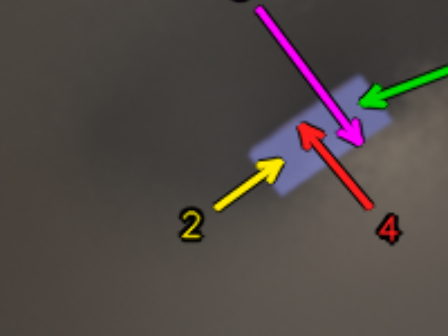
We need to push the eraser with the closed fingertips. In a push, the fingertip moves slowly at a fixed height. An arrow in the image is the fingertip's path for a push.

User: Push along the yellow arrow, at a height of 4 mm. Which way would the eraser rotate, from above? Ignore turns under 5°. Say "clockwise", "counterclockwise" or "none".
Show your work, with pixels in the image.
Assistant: The push goes from (217, 207) to (279, 162).
In the image, it goes mostly right.
The center of mass is at (319, 134).
The push's line passes through the center of mass.
Pushing right, through the center of mass, slides it with almost no turn.
Answer: none
